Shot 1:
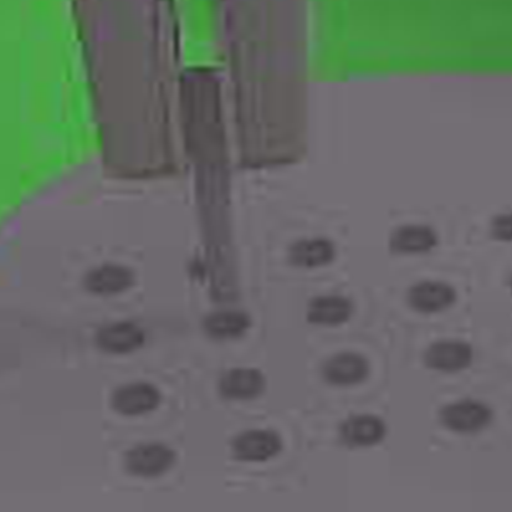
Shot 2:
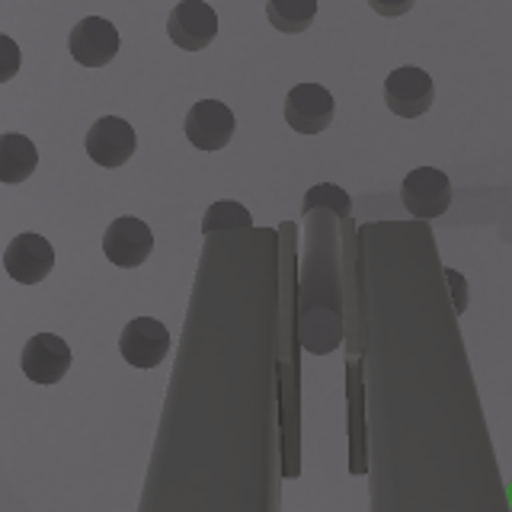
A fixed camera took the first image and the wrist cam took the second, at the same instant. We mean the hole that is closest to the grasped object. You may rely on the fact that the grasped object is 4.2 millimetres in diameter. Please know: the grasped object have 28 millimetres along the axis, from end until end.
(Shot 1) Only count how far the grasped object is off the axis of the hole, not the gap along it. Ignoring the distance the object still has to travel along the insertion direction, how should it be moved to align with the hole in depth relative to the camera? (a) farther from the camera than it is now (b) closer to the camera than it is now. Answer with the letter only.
b
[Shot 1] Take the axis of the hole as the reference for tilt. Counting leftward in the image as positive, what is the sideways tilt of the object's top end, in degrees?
3°
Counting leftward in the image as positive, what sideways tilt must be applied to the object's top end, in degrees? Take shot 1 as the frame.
-3°
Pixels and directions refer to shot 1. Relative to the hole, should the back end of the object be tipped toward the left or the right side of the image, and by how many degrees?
Toward the right side, 3 degrees
